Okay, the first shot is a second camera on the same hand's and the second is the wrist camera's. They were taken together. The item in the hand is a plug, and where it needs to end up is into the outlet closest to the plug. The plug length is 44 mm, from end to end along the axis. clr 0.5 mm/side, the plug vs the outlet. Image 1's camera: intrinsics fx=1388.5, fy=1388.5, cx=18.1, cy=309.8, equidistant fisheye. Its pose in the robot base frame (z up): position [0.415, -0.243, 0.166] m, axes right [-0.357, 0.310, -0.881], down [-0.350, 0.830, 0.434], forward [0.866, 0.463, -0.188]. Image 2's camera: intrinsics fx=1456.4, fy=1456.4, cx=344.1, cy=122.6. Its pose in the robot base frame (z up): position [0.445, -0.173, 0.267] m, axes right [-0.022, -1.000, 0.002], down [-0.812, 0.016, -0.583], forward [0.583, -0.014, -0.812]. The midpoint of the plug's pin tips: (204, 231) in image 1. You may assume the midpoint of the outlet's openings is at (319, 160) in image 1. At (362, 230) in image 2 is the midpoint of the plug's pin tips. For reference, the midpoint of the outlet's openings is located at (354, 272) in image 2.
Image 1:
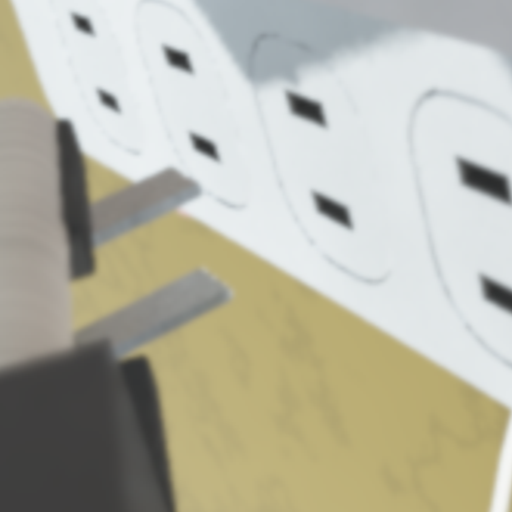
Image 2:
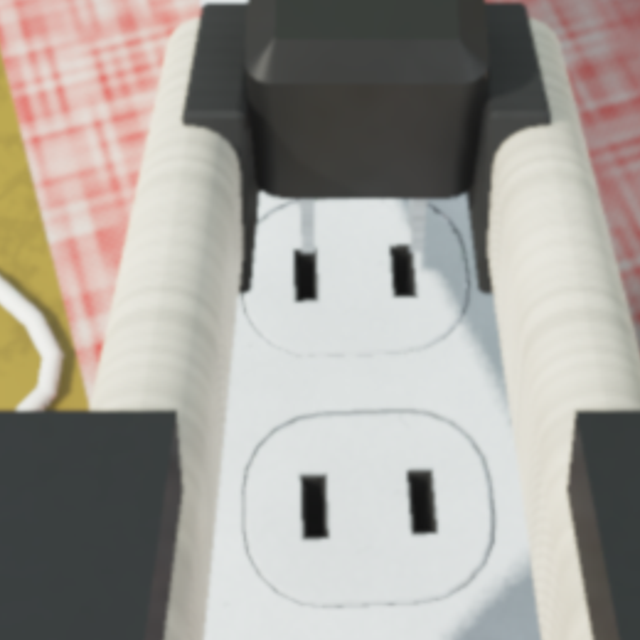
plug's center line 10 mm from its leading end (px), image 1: (121, 272)
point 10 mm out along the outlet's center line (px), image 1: (244, 196)
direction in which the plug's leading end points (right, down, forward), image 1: [0.88, -0.44, 0.19]
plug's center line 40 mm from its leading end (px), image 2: (366, 13)
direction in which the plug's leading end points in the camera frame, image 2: [0.00, 0.58, 0.81]
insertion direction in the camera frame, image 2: [0.00, 0.58, 0.81]
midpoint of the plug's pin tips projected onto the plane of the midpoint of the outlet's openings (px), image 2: (360, 301)
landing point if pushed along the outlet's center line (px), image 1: (338, 164)

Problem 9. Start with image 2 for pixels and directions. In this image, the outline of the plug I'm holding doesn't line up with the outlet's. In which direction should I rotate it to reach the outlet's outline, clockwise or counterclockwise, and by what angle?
Counterclockwise, 2.8°.

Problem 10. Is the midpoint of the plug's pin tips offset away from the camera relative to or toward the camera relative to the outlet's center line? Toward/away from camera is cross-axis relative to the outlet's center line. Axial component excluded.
toward

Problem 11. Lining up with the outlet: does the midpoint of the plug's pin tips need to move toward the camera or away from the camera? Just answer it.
away

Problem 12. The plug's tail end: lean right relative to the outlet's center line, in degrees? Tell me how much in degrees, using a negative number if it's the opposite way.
-0.1

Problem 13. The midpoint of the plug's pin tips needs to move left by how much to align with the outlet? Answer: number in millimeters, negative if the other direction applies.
1

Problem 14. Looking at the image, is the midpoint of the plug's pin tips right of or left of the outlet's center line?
right

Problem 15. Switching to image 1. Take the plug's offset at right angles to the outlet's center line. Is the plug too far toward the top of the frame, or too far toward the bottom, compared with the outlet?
Too far toward the bottom

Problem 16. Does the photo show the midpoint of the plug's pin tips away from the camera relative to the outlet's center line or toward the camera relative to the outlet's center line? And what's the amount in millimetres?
toward, 4 mm

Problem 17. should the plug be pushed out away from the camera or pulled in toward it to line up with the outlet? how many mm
pushed out away from the camera, 4 mm

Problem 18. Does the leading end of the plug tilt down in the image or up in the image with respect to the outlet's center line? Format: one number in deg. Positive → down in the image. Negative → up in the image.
-0.1
